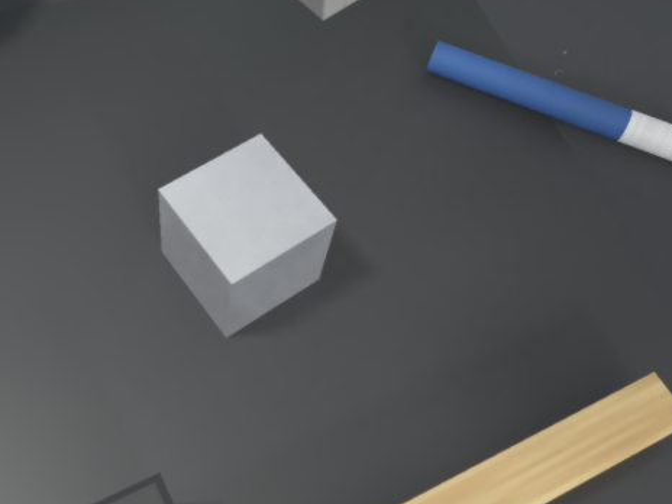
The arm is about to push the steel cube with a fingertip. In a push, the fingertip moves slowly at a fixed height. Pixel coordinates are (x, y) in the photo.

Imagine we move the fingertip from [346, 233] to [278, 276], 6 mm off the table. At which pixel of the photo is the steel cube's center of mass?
[243, 237]

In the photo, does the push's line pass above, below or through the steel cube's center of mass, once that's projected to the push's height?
Below it

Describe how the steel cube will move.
It slides, and turns clockwise by about 20° (seen from above).
